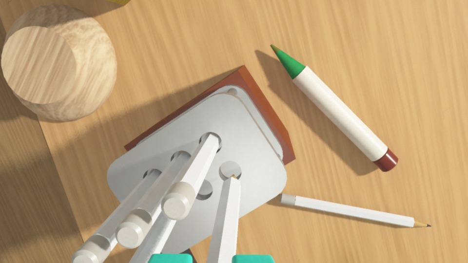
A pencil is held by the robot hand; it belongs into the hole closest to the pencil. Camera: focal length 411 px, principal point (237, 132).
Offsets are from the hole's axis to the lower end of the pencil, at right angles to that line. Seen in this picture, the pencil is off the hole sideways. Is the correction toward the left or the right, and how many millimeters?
Toward the left, 1.8 mm
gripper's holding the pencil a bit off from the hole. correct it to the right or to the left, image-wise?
to the left
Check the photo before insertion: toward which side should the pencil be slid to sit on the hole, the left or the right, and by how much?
The left, 1.8 mm
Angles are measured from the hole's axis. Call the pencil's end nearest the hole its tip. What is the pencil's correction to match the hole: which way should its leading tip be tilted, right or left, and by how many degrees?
Right, 2 degrees
